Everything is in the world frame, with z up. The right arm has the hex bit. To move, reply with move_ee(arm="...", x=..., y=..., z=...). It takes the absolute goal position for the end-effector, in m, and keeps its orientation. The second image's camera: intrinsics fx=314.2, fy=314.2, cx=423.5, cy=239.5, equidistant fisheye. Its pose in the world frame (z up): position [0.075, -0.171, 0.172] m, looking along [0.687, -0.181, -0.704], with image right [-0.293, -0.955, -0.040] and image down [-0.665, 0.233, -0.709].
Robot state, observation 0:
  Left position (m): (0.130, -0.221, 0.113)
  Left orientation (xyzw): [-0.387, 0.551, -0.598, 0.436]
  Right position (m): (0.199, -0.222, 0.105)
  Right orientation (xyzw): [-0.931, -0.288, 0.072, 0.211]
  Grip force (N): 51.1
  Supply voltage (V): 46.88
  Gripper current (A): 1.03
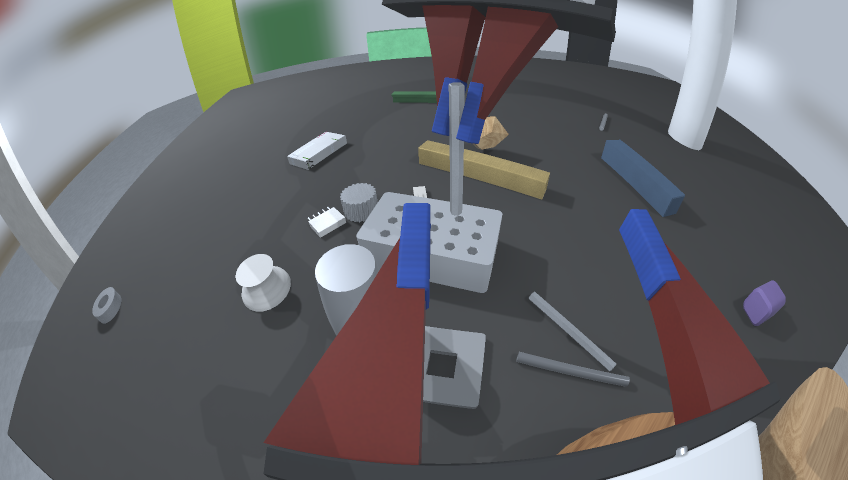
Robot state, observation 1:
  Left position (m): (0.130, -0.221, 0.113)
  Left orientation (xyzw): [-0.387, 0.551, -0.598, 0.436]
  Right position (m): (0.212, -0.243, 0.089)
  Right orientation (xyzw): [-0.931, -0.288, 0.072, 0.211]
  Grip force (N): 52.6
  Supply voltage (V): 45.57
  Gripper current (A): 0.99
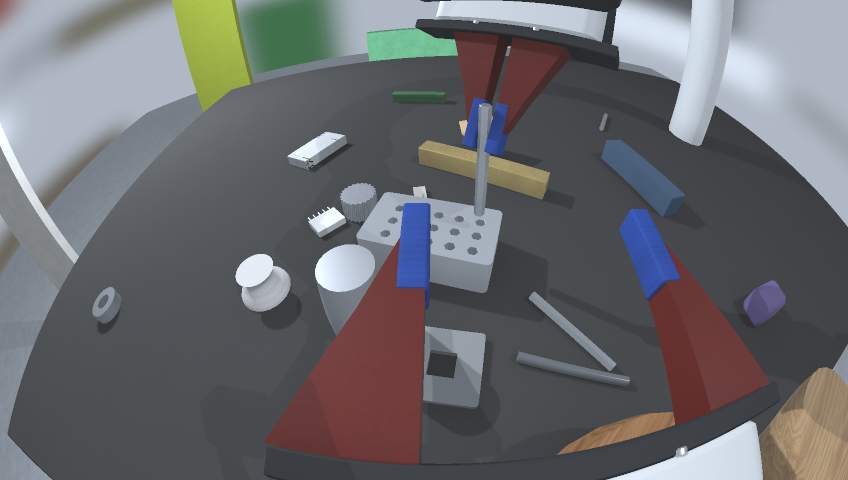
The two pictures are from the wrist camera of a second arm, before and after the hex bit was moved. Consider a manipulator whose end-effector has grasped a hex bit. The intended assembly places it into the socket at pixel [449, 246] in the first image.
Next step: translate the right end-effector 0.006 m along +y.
move_ee(arm="right", x=0.212, y=-0.237, z=0.089)
